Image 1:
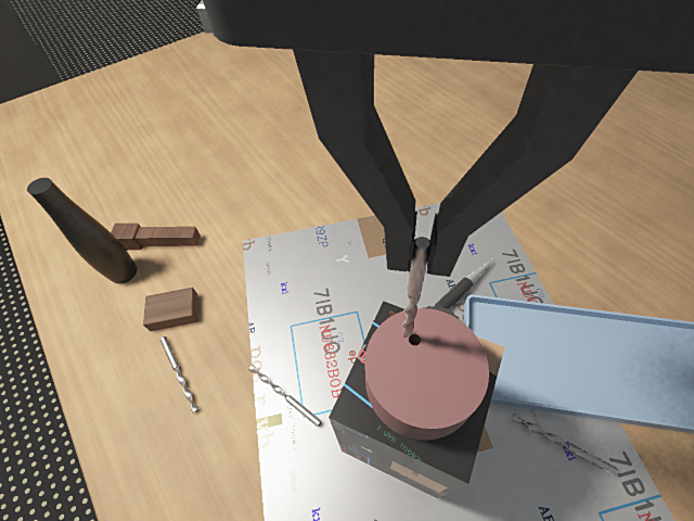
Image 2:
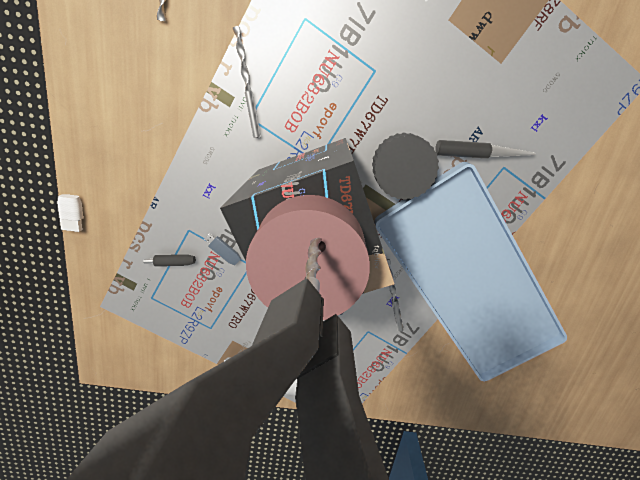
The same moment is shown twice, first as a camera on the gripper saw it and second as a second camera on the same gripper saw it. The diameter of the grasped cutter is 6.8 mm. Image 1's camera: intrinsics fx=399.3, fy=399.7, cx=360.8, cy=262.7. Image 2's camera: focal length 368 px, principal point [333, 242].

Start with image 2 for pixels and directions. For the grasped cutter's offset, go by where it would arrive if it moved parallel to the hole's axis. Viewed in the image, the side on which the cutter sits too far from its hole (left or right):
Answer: Left
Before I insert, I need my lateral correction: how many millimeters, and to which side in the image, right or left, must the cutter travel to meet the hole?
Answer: 2.0 mm, right
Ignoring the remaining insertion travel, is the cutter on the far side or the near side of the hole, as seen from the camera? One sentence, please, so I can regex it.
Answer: It is on the near side.
